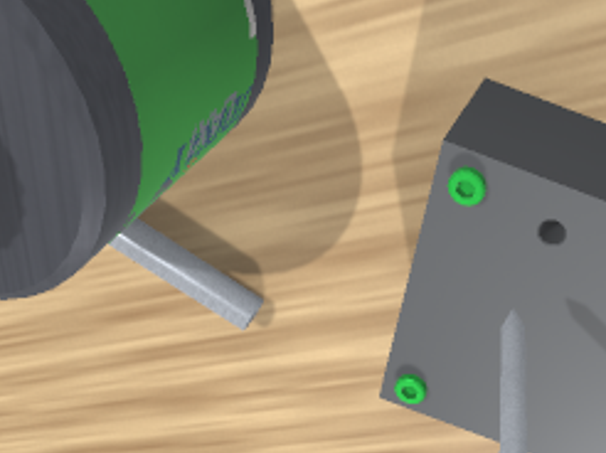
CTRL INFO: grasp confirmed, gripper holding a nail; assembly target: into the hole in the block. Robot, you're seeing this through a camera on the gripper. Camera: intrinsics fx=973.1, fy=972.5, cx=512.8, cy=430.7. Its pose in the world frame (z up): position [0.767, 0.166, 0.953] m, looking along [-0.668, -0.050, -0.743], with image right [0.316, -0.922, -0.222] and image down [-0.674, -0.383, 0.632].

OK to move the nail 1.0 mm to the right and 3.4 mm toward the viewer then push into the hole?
Not yet. Swing the nail's back end 12° to the left and 5° away from the viewer, pivoting on its tip. Then make that move, and push it straight in.
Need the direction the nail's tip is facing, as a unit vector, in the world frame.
[-0.08, 0.21, -0.97]
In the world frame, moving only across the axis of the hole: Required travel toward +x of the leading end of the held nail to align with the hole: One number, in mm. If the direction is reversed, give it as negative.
+3.4
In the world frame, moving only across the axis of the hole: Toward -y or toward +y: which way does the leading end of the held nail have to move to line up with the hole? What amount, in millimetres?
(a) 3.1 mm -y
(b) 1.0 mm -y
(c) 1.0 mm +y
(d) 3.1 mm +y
b
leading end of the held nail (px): (513, 310)
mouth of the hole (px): (551, 232)
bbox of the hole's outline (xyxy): [538, 220, 565, 245]
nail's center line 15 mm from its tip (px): (513, 371)
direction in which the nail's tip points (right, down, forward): [0.00, -0.64, 0.77]
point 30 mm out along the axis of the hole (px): (508, 341)
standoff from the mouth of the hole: 18.3 mm
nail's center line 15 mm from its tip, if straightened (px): (488, 371)
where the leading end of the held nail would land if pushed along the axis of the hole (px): (539, 247)
